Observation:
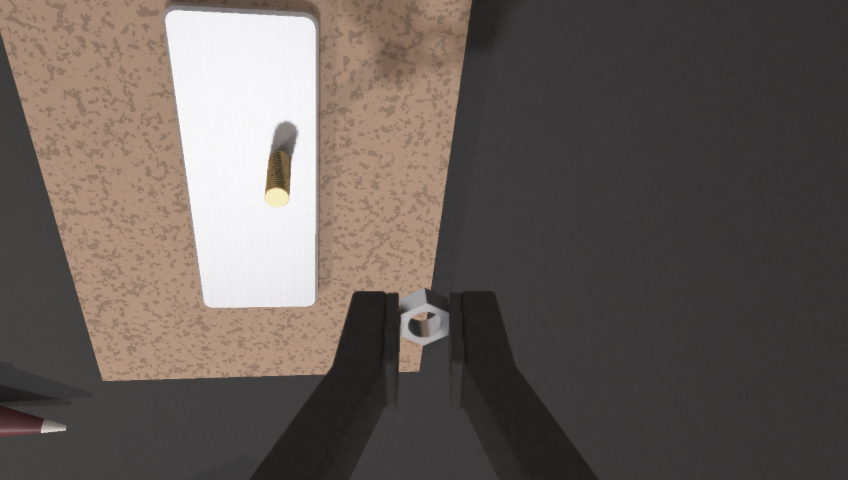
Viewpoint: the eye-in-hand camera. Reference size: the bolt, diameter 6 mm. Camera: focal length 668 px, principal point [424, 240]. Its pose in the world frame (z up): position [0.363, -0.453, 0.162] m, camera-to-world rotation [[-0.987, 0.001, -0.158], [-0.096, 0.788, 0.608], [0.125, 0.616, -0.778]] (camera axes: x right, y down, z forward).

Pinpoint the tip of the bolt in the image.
[276, 197]

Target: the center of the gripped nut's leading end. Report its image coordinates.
[422, 307]

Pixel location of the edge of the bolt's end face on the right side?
[289, 197]

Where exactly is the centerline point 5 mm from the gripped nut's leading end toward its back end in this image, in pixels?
[425, 324]

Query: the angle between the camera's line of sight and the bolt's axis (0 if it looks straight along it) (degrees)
35

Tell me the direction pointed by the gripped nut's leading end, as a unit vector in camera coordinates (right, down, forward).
[-0.09, -0.57, 0.81]

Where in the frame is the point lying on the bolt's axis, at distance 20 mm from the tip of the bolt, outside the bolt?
[272, 250]

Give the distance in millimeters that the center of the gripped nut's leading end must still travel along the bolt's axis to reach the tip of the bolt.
37 mm

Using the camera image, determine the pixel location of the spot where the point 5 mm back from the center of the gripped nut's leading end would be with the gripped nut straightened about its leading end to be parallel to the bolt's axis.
[426, 325]

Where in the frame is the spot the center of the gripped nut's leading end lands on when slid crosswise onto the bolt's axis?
[268, 306]

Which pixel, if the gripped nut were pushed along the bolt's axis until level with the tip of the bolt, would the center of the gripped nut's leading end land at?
[404, 203]

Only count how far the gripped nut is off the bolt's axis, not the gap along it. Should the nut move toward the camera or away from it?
toward

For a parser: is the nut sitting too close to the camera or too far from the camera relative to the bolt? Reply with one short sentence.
It is too far from the camera.

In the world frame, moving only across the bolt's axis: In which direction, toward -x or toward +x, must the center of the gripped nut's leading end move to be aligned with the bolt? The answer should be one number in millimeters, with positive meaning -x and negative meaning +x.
-31

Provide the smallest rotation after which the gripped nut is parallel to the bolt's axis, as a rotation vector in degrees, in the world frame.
[-3, -3, 0]

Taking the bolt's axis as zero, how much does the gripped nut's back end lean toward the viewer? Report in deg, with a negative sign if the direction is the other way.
3

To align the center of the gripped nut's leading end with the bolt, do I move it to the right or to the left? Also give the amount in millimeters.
30 mm left

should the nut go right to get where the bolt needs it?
no

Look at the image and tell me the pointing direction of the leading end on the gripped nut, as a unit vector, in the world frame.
[-0.04, 0.05, -1.00]

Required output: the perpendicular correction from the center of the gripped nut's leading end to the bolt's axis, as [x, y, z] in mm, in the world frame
[30.6, -1.2, 0.0]
